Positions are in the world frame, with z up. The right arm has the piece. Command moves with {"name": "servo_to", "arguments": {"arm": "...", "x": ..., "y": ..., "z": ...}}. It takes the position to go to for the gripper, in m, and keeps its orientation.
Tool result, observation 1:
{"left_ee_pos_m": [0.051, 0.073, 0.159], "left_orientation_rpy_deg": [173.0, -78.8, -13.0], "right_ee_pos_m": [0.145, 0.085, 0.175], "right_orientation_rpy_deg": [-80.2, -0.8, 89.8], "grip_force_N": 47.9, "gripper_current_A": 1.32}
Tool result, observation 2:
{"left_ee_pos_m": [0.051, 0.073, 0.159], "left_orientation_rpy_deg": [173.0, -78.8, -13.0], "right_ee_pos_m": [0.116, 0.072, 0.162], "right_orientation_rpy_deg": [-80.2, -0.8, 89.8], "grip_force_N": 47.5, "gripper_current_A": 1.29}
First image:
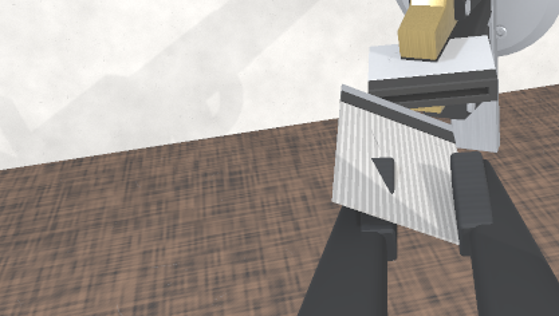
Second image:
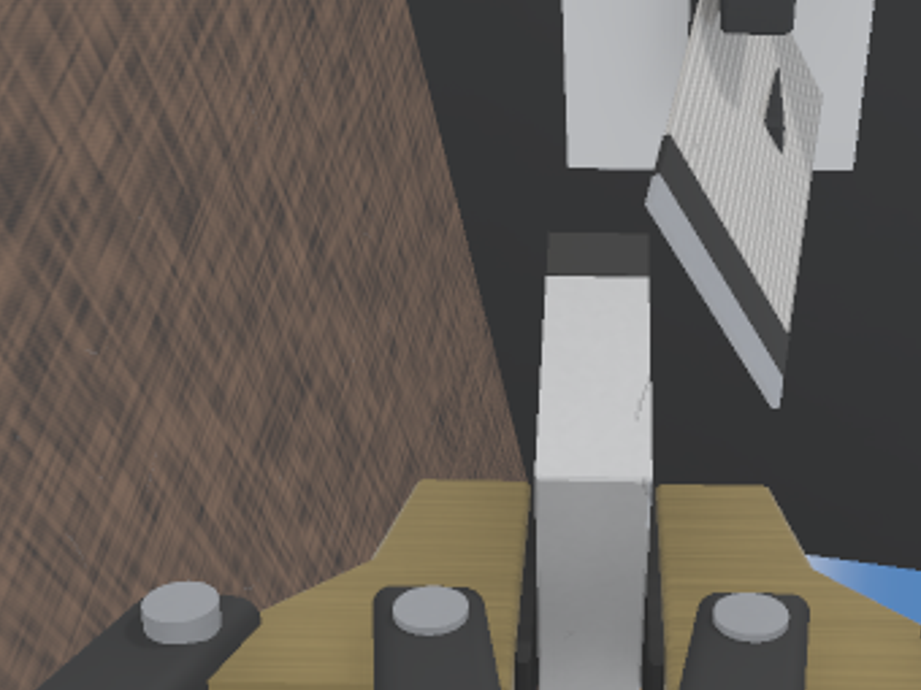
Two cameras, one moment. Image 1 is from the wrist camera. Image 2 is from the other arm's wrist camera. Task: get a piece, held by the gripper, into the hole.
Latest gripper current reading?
1.29 A
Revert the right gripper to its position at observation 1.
{"name": "servo_to", "arguments": {"arm": "right", "x": 0.145, "y": 0.085, "z": 0.175}}
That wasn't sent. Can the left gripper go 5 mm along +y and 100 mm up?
{"name": "servo_to", "arguments": {"arm": "left", "x": 0.051, "y": 0.078, "z": 0.259}}
